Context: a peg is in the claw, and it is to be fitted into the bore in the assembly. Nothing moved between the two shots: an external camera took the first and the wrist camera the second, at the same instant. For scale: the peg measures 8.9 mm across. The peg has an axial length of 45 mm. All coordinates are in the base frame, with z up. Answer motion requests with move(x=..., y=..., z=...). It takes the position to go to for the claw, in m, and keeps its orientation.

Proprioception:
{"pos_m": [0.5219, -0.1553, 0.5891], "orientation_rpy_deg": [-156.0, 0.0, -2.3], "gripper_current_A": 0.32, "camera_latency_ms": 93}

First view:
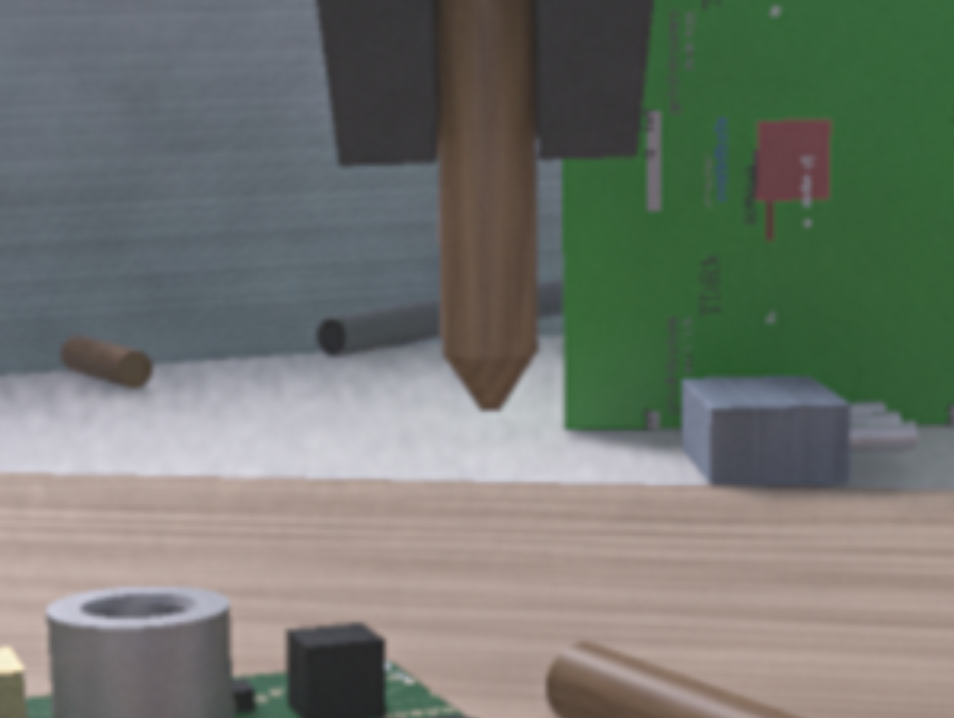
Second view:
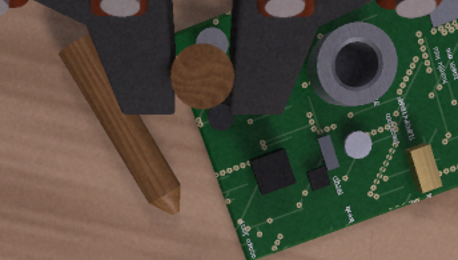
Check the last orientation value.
[-156.0, 0.0, -2.3]
